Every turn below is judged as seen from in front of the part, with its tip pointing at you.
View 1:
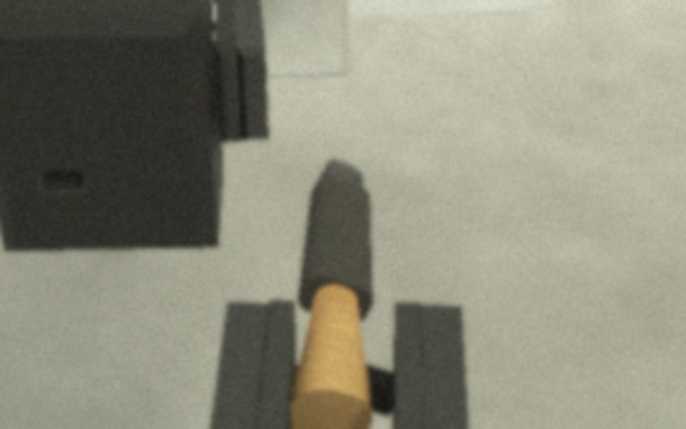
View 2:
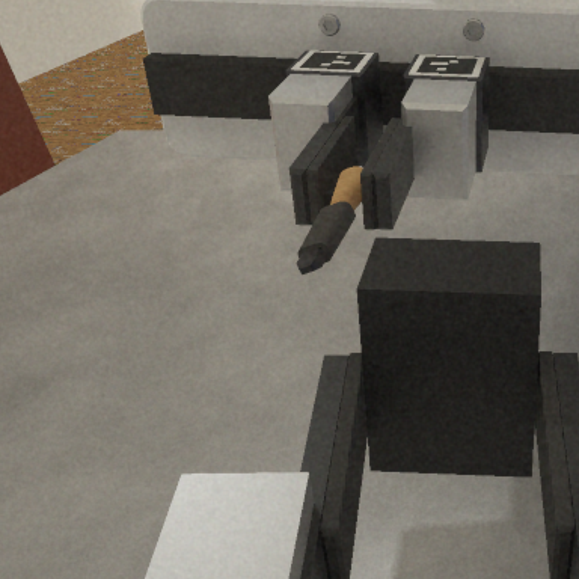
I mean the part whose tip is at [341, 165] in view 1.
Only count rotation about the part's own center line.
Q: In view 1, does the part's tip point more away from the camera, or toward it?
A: Away
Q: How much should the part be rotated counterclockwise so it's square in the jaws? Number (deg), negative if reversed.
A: -23
